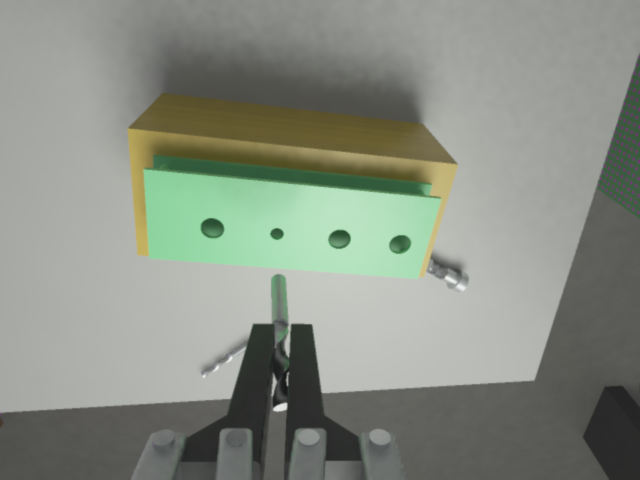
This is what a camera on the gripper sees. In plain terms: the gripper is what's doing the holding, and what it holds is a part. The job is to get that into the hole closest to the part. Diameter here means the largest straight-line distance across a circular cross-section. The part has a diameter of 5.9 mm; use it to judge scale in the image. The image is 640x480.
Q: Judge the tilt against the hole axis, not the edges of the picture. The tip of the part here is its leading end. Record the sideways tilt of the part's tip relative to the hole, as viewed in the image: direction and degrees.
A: Left, 2°

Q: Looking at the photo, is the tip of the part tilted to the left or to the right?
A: To the left.

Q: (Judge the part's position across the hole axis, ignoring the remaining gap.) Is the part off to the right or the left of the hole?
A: It's off to the right.
